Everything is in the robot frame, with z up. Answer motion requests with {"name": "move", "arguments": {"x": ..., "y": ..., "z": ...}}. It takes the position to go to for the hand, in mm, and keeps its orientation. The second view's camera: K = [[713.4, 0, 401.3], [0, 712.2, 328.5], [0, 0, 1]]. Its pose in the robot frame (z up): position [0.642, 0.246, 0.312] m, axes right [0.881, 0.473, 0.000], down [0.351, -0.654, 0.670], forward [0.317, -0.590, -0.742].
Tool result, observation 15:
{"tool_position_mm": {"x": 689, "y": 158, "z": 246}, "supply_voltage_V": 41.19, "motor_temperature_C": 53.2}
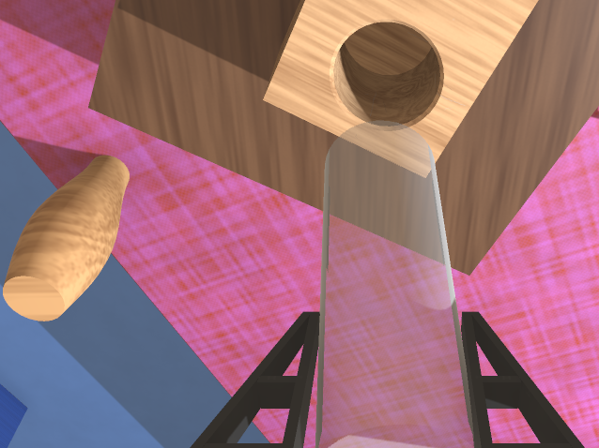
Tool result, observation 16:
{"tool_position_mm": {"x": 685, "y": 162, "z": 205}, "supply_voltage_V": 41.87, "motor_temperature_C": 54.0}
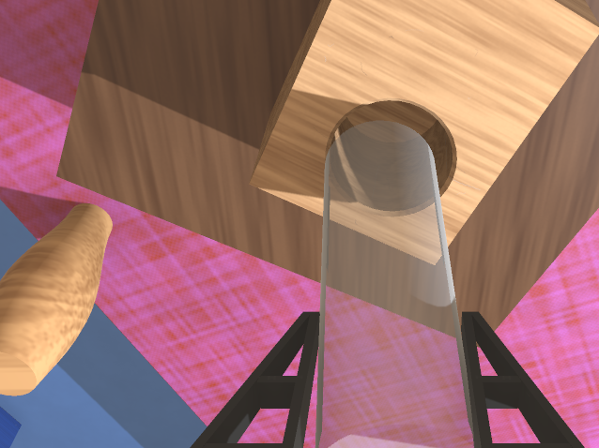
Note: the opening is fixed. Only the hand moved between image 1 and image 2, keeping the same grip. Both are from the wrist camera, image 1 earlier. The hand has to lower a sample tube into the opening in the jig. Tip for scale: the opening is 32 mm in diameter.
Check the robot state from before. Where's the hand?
{"x": 685, "y": 162, "z": 205}

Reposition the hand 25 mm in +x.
{"name": "move", "arguments": {"x": 710, "y": 162, "z": 205}}
